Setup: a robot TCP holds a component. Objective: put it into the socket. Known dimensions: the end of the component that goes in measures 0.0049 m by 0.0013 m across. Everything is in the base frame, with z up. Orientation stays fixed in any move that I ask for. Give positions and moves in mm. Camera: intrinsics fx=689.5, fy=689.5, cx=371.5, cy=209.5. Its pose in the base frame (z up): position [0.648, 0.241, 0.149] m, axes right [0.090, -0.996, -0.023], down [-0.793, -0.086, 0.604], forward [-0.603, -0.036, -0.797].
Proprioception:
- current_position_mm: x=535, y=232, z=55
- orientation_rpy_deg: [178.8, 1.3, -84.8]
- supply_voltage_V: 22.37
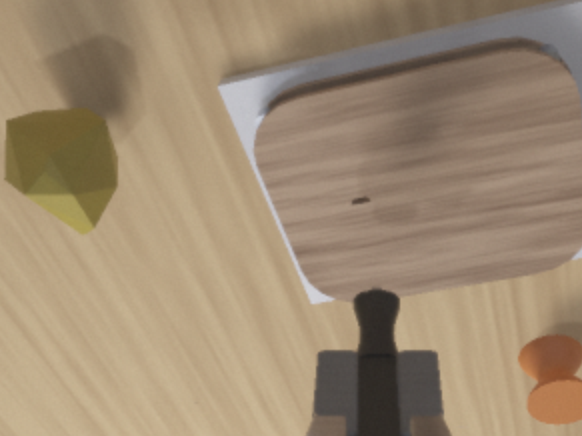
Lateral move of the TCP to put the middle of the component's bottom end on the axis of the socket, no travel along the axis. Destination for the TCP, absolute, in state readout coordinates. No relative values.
x=546, y=237, z=55
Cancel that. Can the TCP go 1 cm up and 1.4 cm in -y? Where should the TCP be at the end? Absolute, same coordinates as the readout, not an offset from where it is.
x=535, y=218, z=65
